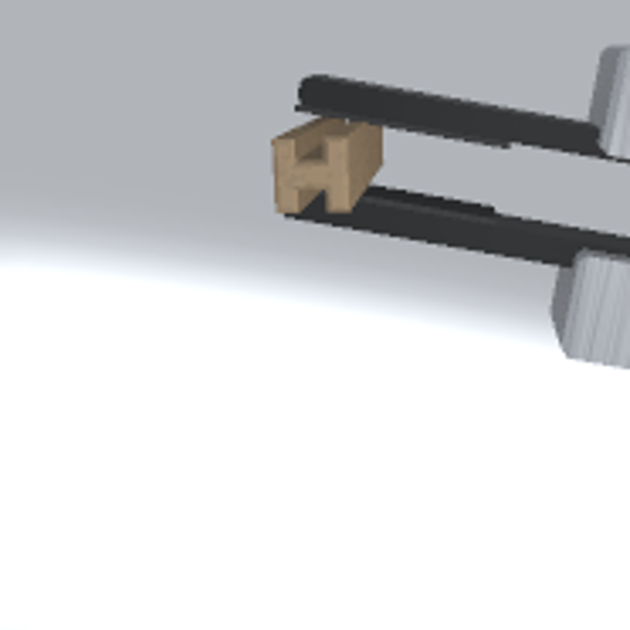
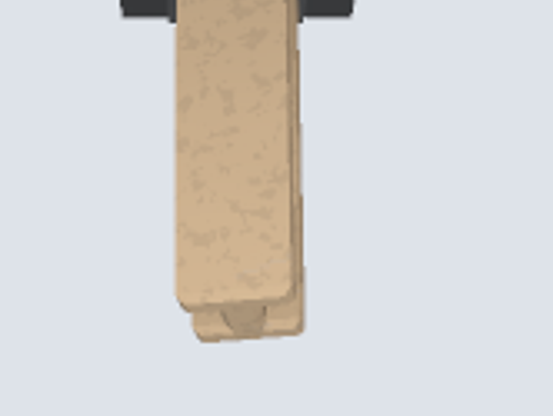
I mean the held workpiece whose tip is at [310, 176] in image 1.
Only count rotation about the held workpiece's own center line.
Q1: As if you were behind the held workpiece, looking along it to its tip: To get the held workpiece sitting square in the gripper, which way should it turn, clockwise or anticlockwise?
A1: anticlockwise

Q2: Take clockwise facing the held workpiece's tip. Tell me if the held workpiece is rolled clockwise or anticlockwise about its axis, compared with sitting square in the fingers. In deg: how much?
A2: anticlockwise, 12°

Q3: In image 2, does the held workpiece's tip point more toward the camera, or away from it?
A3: toward
